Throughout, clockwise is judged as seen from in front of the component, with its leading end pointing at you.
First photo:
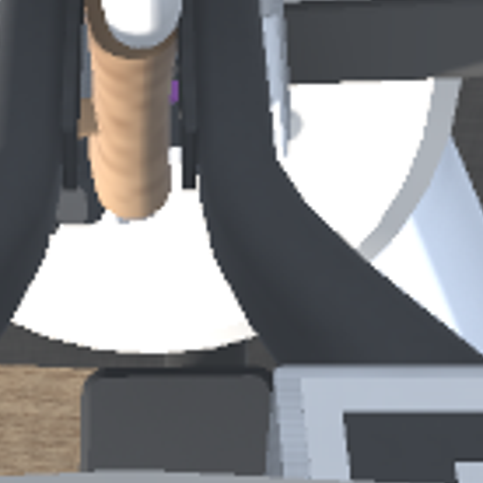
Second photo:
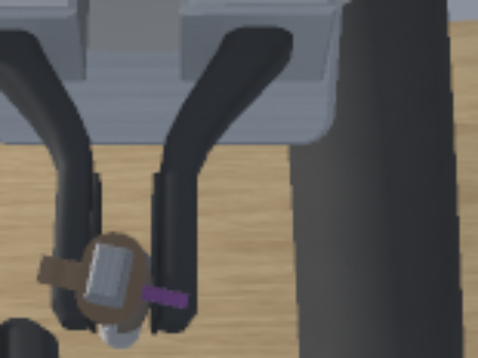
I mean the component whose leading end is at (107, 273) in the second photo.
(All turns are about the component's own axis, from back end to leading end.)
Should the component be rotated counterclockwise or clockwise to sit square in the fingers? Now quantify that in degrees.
11° counterclockwise
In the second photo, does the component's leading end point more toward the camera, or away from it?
Toward
